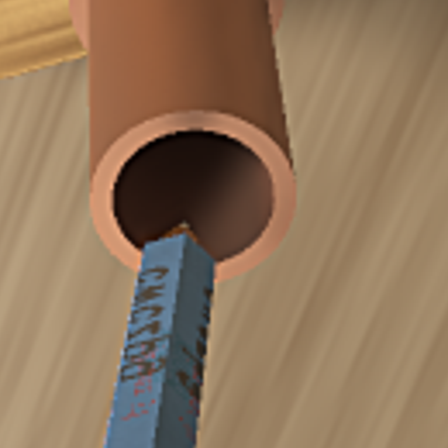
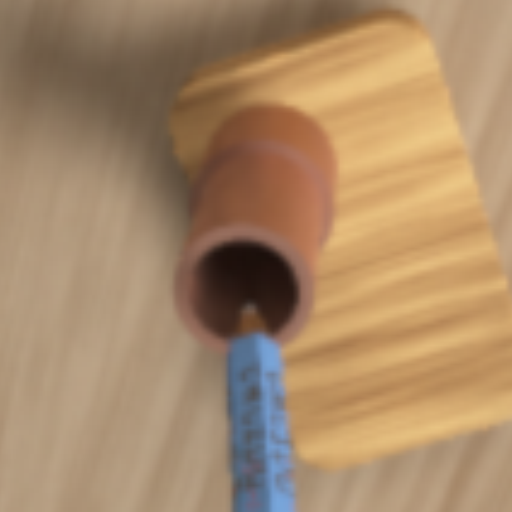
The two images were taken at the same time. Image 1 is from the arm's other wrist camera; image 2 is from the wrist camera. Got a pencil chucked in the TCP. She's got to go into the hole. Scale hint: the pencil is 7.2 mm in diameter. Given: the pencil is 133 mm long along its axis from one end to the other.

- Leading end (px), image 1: [183, 226]
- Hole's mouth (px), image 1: [193, 199]
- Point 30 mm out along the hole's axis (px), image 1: [211, 415]
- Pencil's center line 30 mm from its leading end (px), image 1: [161, 366]
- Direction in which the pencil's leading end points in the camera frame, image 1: [0.09, -0.14, 0.99]
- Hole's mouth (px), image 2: [243, 292]
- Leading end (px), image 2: [249, 305]
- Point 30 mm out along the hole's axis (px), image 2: [223, 383]
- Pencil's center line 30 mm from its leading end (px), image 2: [259, 456]
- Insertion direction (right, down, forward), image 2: [-0.01, -0.38, 0.92]
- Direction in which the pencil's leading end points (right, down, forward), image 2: [-0.12, -0.60, 0.79]
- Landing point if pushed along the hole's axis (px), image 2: [252, 293]
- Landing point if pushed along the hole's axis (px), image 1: [181, 197]
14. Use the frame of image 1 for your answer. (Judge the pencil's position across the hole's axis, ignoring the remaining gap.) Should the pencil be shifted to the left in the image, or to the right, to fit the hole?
It should be shifted to the right.
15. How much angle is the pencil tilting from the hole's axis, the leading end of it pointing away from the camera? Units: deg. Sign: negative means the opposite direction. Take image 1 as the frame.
15
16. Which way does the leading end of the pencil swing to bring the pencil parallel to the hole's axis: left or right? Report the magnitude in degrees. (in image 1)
Left, 5°
